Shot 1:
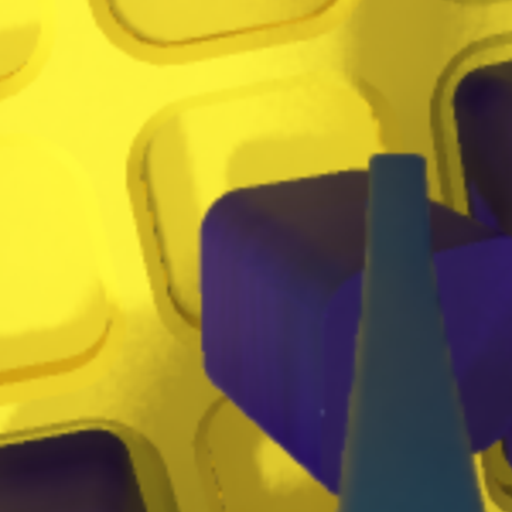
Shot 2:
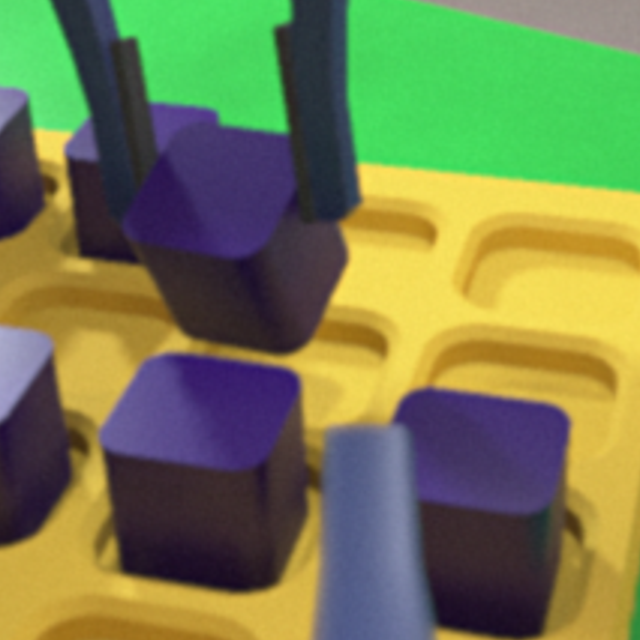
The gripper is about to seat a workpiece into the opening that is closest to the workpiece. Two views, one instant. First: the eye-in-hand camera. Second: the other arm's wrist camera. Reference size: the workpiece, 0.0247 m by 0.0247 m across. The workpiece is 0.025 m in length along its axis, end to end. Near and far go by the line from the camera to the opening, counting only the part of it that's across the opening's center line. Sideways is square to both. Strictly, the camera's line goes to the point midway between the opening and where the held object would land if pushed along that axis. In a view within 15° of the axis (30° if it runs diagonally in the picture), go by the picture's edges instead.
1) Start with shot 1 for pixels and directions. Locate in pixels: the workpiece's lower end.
x=297, y=279
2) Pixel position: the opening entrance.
x=276, y=218
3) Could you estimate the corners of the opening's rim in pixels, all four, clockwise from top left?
x=129, y=125, x=375, y=74, x=413, y=301, x=183, y=355
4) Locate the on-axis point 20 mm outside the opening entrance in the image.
x=302, y=270
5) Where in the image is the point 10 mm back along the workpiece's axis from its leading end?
x=345, y=312
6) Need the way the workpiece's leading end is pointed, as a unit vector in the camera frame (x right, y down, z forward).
[-0.58, -0.19, 0.79]
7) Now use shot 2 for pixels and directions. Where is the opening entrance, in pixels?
x=287, y=357
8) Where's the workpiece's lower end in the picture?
x=263, y=288
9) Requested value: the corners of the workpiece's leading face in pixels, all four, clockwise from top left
x=228, y=220, x=359, y=242, x=301, y=362, x=166, y=335
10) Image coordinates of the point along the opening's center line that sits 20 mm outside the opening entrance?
x=281, y=256
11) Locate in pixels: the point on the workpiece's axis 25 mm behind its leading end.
x=217, y=187
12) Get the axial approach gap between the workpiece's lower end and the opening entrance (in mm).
13.2 mm
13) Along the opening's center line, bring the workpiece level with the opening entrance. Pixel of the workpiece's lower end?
x=267, y=354
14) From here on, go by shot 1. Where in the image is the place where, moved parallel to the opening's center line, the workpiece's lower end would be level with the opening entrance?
x=280, y=244
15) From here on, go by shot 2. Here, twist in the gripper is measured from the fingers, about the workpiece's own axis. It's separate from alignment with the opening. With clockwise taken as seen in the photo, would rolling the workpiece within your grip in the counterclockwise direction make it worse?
No
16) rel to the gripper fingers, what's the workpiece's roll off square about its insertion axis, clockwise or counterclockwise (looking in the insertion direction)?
clockwise
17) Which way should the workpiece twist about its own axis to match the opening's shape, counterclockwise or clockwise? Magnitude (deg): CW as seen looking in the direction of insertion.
counterclockwise, 10°
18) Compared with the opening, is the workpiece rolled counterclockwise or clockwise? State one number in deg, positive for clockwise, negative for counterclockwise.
10
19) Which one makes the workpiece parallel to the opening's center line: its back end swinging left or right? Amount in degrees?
right, 13°
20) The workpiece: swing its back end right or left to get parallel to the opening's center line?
right
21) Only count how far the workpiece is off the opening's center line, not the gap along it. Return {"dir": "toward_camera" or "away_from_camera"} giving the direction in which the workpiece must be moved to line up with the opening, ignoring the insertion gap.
{"dir": "toward_camera"}
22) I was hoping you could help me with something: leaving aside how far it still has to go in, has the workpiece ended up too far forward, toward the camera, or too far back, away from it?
back
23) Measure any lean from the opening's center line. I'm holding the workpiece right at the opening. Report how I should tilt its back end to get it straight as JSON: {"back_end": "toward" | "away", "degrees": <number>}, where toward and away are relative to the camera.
{"back_end": "away", "degrees": 17}
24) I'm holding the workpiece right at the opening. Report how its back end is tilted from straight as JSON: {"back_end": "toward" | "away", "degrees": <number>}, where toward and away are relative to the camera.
{"back_end": "toward", "degrees": 17}
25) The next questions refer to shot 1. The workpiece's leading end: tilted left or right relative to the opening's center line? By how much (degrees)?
left, 18°
